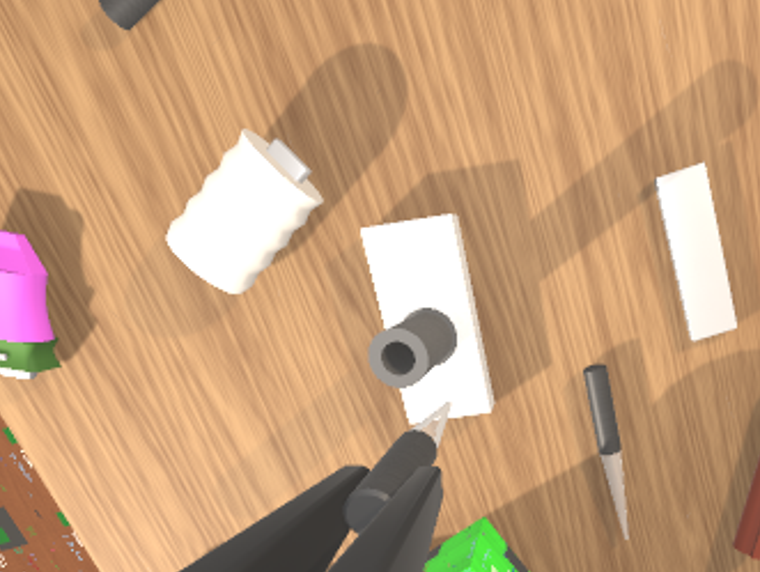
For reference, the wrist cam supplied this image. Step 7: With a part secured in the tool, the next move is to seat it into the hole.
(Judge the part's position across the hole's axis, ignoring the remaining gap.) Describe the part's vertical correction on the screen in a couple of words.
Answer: Move it up

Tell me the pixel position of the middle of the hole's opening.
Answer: (398, 358)

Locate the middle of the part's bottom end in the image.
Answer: (448, 403)

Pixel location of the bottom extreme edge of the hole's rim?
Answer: (399, 375)

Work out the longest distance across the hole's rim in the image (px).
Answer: 36 px

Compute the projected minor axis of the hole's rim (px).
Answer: 32 px

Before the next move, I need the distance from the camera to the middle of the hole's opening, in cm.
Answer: 23.7 cm

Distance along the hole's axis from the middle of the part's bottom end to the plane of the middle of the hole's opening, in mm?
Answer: Hard to tell at this size: probably 3 to 27 mm. A closer look would help.

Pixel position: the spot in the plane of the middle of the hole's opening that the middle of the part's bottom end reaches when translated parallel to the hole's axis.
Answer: (453, 397)
